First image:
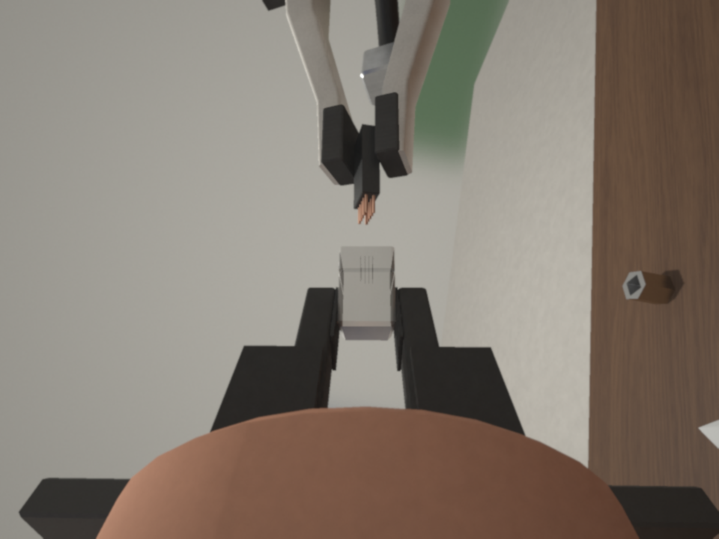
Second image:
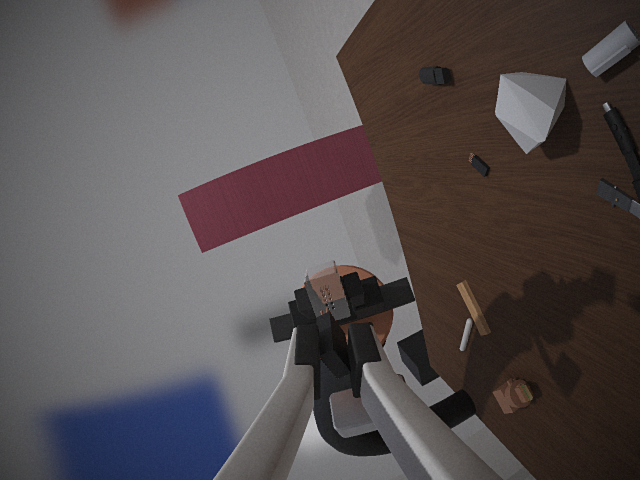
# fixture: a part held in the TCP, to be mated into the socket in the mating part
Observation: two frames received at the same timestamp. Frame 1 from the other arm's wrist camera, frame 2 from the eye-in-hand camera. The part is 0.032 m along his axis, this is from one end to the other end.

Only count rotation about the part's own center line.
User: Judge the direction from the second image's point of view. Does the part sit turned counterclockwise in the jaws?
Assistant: yes

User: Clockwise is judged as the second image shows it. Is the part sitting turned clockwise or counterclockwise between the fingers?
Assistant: counterclockwise

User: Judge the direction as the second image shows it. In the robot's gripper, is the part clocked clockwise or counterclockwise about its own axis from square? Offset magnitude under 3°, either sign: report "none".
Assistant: counterclockwise
